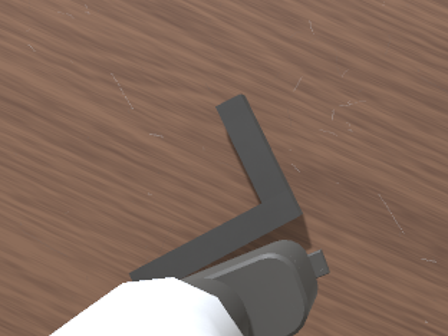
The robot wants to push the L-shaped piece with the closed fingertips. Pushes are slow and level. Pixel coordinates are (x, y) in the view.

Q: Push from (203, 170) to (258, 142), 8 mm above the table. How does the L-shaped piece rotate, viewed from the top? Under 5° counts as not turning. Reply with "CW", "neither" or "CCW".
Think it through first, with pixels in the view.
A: In the view, it goes mostly right.
The center of mass is at (231, 205).
The push's line passes above the center of mass.
Pushing right, above the center of mass, turns it clockwise.
Answer: CW
